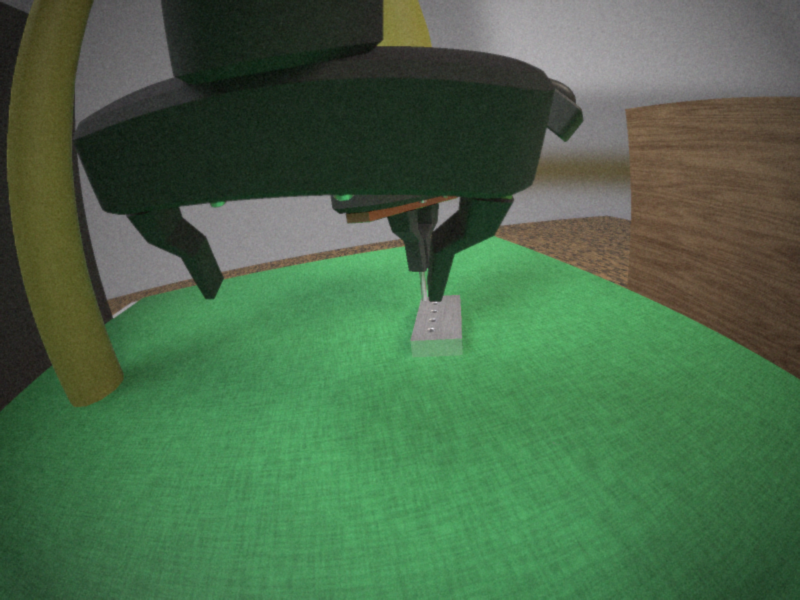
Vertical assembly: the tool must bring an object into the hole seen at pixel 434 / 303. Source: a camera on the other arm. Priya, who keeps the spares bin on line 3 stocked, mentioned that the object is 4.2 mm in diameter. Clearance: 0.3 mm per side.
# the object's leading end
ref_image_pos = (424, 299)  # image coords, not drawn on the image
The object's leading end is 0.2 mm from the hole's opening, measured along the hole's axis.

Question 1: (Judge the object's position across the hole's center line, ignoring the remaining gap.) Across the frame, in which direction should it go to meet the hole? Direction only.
right
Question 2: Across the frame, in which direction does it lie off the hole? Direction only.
left
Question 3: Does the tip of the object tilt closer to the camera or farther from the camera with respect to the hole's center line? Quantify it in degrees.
1° farther
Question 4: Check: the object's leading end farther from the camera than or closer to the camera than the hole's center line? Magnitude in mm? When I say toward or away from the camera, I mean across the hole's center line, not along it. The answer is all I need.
8.9 mm farther
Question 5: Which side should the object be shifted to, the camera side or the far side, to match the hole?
The camera side, 8.9 mm.
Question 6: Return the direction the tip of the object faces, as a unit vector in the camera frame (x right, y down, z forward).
[0.11, 0.93, 0.35]
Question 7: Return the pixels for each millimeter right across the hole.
1.4
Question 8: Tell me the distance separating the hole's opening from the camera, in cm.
24.1 cm
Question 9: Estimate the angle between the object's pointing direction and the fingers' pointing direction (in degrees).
1
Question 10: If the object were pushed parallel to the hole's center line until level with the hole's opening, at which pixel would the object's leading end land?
(424, 300)
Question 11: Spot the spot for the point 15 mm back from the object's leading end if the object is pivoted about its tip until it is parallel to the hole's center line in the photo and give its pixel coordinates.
(422, 280)
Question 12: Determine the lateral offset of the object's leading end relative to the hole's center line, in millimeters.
11.3
